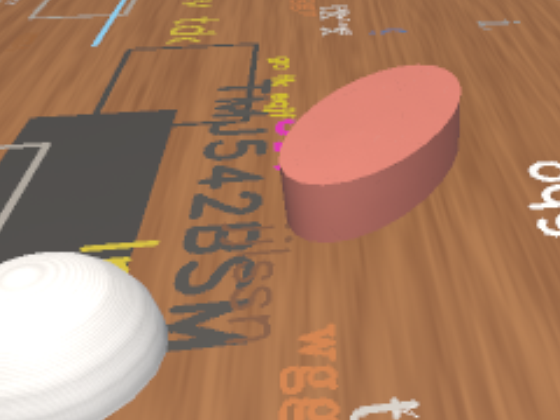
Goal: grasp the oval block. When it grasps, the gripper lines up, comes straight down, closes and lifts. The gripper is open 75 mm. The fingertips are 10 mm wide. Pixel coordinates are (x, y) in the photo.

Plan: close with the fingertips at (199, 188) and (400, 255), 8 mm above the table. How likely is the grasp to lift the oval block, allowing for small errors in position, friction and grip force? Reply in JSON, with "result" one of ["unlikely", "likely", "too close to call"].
{"result": "unlikely"}
